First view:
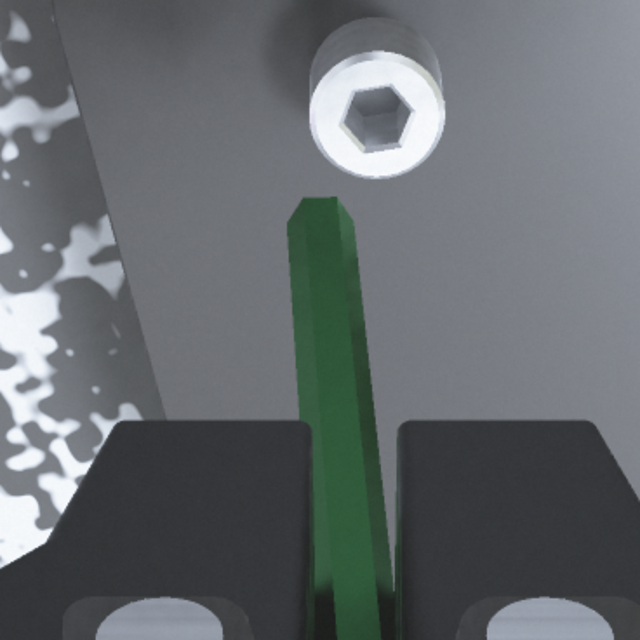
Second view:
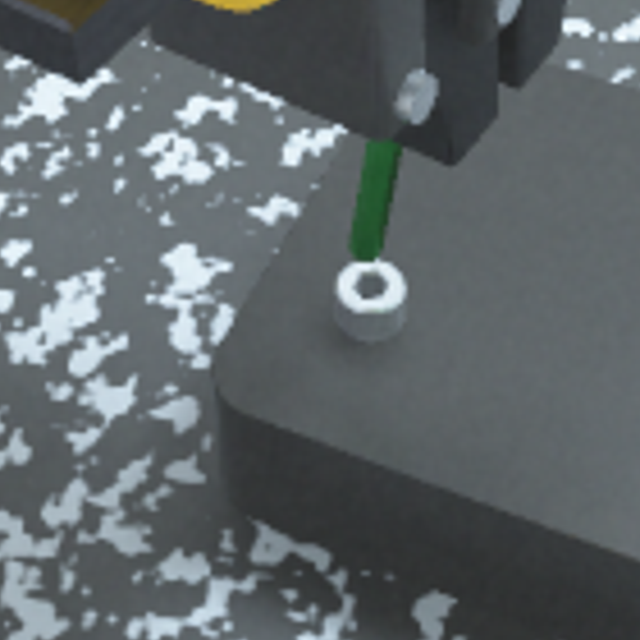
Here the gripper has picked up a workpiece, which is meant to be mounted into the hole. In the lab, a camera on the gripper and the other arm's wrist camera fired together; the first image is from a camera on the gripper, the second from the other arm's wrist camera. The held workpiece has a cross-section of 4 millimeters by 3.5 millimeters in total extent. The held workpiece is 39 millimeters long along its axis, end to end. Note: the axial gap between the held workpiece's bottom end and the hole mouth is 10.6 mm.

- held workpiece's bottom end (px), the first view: (320, 220)
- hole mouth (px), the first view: (377, 119)
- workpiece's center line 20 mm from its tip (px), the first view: (338, 435)
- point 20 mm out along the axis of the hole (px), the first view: (386, 275)
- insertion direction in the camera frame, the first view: [-0.02, -0.64, 0.77]
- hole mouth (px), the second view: (370, 284)
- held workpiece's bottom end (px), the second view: (364, 251)
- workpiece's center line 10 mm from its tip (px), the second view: (375, 195)
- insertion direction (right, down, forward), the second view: [0.01, 0.70, 0.72]
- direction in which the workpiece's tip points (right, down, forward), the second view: [-0.10, 0.68, 0.73]
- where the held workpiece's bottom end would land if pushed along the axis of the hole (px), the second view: (364, 309)
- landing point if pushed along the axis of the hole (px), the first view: (319, 141)

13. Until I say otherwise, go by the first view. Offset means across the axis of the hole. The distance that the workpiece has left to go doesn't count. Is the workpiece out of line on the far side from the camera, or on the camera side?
On the far side from the camera, 1.4 mm.

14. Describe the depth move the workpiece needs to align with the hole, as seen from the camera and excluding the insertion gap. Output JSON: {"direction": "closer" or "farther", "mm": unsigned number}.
{"direction": "closer", "mm": 1.4}

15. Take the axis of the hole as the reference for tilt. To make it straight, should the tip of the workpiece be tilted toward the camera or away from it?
The tip should be tilted 6° away from the camera.

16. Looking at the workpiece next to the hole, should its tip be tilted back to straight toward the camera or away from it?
Its tip should be tilted back away from the camera.

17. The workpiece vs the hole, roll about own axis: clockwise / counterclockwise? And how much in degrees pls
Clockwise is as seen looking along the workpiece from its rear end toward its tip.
10° clockwise

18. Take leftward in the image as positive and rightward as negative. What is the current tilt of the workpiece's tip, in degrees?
3°

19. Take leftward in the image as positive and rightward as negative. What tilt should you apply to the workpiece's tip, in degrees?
-3°

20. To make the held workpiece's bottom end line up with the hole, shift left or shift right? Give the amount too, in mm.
3.7 mm right

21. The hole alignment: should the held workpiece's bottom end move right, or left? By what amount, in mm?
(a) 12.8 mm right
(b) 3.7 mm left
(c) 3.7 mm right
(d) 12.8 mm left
c
